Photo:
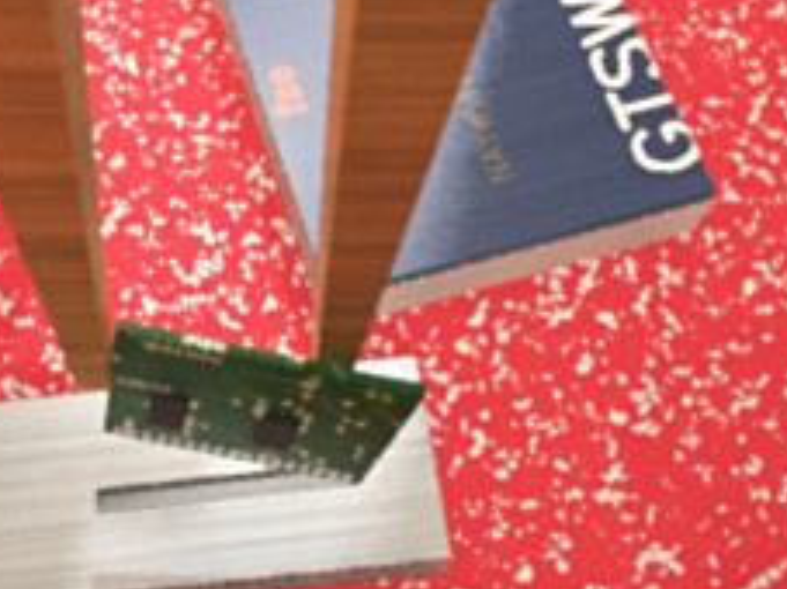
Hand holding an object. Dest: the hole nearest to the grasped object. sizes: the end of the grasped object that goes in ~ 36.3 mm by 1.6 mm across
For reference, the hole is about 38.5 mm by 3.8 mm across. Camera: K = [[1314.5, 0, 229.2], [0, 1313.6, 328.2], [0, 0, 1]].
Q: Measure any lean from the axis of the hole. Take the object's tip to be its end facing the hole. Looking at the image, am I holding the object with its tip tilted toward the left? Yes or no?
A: Yes
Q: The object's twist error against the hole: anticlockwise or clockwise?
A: The twist error is clockwise.
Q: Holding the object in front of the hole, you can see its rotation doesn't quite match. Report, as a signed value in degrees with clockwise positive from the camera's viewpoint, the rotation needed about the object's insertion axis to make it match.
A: -16 degrees
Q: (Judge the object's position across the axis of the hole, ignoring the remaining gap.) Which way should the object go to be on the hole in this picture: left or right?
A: left
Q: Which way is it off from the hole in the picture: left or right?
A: Right
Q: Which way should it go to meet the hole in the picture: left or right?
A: Left
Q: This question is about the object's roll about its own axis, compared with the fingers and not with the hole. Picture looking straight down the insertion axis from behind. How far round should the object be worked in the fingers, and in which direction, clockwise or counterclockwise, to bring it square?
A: 10° counterclockwise
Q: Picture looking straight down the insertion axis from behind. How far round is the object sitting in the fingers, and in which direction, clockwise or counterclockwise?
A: 10° clockwise
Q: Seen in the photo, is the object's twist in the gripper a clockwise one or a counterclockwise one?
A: It's a clockwise twist.
